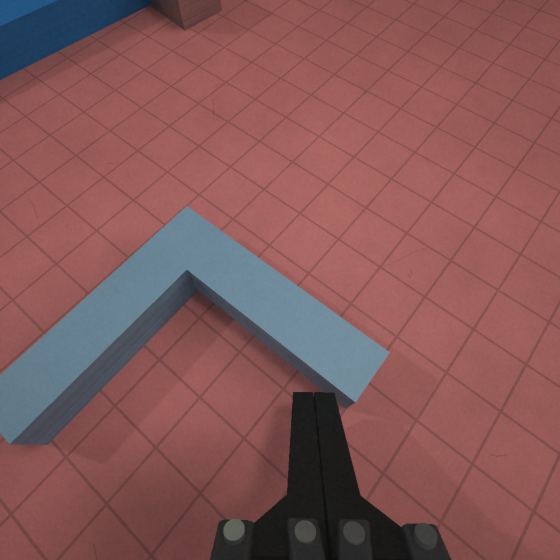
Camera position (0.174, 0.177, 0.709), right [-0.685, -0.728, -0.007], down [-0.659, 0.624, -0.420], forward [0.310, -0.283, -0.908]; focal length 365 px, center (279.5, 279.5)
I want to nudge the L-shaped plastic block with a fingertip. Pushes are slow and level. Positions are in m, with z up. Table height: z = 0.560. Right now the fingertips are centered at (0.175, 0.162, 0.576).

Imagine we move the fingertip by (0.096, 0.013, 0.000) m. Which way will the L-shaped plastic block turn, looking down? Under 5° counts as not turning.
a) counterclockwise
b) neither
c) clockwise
b

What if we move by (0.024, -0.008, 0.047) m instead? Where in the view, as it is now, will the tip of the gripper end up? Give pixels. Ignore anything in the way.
(281, 302)
